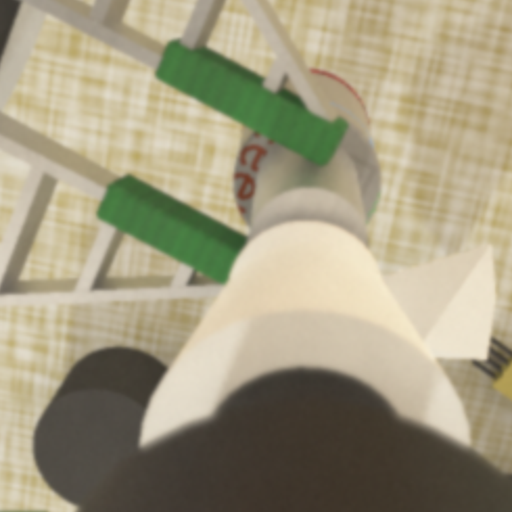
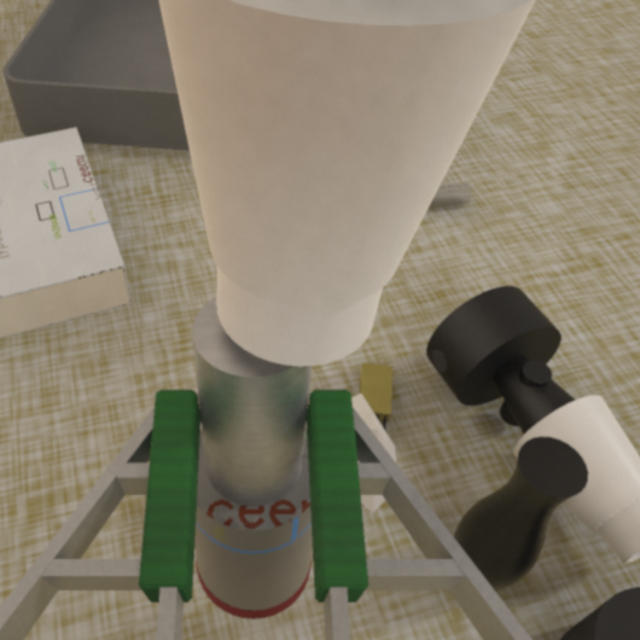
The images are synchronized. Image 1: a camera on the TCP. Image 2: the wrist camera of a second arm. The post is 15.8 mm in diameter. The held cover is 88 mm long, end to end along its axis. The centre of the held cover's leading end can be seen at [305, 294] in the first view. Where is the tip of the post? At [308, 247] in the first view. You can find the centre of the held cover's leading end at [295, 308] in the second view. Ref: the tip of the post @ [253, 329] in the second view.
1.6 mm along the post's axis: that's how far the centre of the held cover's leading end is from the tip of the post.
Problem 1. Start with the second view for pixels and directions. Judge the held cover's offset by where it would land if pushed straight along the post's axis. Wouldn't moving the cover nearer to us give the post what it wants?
Yes

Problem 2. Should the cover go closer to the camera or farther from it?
Closer

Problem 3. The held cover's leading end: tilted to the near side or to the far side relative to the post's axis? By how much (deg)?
near side, 1 degree

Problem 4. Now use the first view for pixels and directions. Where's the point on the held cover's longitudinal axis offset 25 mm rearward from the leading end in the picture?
[305, 381]

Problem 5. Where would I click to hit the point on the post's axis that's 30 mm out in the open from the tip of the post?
[310, 332]

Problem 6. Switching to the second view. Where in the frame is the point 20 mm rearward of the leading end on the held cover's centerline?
[313, 175]

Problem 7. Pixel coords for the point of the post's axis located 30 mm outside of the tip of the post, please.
[253, 115]

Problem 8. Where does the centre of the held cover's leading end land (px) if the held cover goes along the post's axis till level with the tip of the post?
[294, 316]

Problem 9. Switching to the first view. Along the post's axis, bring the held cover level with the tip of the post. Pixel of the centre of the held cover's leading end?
[305, 289]
